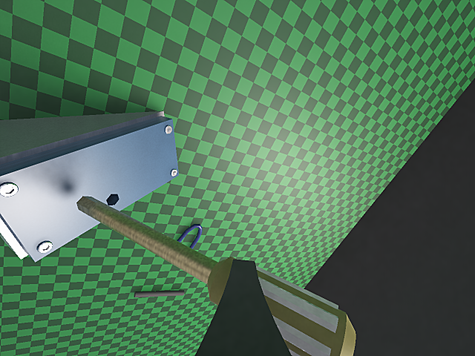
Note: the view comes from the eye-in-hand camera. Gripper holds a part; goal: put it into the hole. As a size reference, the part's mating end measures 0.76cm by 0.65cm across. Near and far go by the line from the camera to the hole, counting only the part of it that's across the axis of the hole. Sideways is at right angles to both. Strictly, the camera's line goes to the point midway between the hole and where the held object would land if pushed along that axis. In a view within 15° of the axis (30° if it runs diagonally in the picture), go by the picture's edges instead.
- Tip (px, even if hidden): (84,202)

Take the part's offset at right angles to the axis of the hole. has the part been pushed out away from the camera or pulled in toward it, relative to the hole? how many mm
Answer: pulled in toward the camera, 19.0 mm

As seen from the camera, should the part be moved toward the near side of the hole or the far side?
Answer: far
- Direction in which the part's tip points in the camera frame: [-0.87, -0.28, 0.41]
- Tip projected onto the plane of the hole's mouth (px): (74,196)
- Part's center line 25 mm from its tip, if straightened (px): (117,224)
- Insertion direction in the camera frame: [-0.85, -0.32, 0.42]

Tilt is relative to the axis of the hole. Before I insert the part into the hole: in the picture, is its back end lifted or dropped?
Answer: Lifted

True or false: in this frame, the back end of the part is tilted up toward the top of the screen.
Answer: True
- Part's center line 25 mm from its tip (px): (119,221)

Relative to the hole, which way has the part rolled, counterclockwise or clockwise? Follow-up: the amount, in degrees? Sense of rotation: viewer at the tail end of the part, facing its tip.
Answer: Clockwise, 6°
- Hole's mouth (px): (112,199)
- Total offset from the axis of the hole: 20.7 mm
